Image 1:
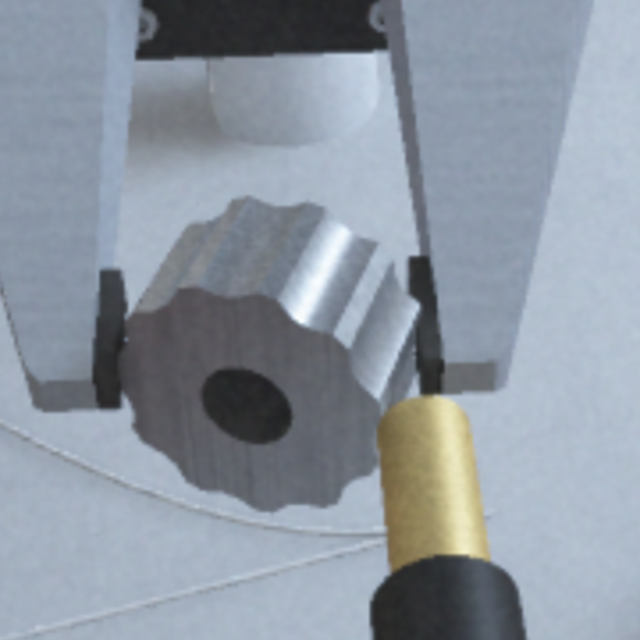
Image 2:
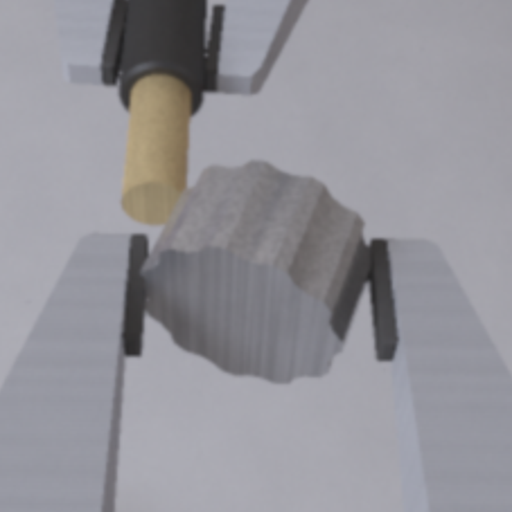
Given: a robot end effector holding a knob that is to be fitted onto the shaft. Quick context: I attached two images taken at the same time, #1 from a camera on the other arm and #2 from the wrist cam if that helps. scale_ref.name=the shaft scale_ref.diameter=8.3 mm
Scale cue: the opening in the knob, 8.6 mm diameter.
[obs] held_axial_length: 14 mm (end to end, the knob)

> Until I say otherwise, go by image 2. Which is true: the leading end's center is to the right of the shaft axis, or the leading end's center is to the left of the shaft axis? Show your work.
Leading end at (275, 234), shaft at (153, 204)
Gap along the axis ≈ 4.6 mm
Pushed straight on, it lands at (274, 207)
Its miss has a component of 121.1 px right
Scale that way ≈ 7.85 px/mm
Offset = 121.1 / 7.85 = 15.4 mm
=> right

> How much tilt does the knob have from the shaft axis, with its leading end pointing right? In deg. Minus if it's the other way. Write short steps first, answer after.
Leading end at (275, 234)
10 mm back along its center line: (248, 295)
If it were straight, that would be at (277, 299)
The difference has a component of 28.4 px left
At about 8.4 px/mm, that's 28.4 / 8.4 = 3.4 mm
Its rear end leans asin(3.4 / 10) = 20° that way, so its leading end points right
=> 20

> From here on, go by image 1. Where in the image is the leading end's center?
(246, 406)

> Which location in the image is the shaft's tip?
(423, 432)

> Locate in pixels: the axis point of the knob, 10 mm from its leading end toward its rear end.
(281, 339)

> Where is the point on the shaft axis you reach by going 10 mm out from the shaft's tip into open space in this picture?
(414, 359)

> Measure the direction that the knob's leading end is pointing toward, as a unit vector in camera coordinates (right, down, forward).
[-0.27, 0.73, -0.62]

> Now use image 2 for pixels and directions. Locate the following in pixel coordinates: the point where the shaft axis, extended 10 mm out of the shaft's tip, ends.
(149, 265)

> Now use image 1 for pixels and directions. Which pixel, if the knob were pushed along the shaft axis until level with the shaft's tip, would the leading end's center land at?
(247, 441)
